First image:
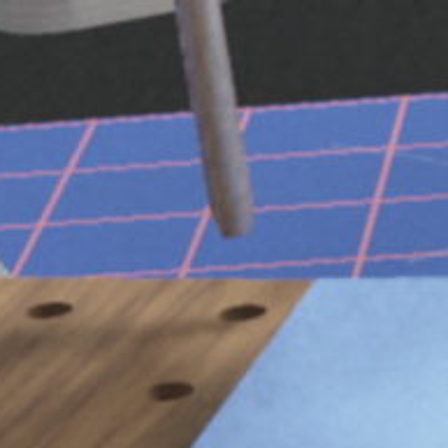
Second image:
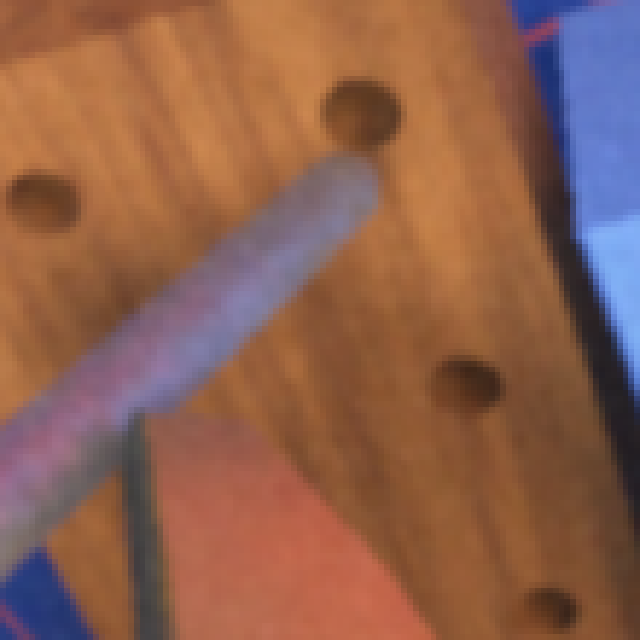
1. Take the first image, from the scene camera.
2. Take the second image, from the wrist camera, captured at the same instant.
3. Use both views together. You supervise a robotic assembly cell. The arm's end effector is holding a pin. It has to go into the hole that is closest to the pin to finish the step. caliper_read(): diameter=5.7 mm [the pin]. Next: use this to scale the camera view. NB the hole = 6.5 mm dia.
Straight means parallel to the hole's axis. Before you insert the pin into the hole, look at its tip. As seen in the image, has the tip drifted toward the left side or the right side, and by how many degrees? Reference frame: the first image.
The right side, 3.0 degrees
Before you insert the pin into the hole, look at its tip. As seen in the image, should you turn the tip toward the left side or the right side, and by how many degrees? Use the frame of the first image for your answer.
The left side, 3.0 degrees
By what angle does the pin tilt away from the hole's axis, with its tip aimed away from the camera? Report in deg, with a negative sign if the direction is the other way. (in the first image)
-20.5
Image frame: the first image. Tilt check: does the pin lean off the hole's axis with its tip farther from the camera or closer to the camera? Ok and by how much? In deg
Closer, 20.5 degrees
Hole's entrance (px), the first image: [242, 313]
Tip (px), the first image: [236, 236]
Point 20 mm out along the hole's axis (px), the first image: [225, 167]
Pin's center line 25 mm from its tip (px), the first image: [204, 46]
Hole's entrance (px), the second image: [361, 115]
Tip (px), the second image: [355, 179]
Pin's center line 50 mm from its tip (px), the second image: [41, 464]
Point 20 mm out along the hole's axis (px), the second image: [348, 259]
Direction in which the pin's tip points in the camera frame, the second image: [0.52, -0.39, 0.76]
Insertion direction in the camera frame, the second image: [0.25, -0.62, 0.74]
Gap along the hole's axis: 10.4 mm
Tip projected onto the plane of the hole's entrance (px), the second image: [361, 108]
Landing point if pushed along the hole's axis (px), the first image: [245, 311]
